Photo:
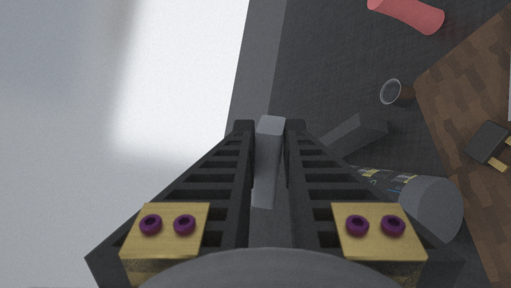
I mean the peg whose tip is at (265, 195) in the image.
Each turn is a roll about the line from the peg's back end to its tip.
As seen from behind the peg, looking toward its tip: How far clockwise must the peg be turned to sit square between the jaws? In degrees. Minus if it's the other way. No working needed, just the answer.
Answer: -8
